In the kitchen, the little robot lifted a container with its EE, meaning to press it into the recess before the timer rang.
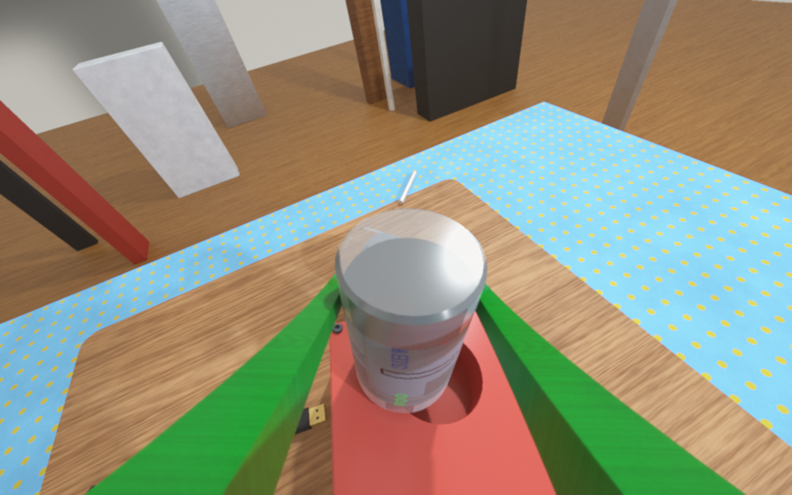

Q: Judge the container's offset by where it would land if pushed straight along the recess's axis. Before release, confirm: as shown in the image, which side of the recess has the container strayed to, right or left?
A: Left

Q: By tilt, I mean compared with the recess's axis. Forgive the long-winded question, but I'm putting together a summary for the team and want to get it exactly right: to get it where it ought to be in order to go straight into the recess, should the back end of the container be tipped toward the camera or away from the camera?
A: Away

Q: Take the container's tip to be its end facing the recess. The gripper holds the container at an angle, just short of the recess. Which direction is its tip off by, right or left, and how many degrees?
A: Right, 3 degrees

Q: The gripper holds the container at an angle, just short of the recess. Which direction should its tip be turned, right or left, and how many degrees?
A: Left, 3 degrees
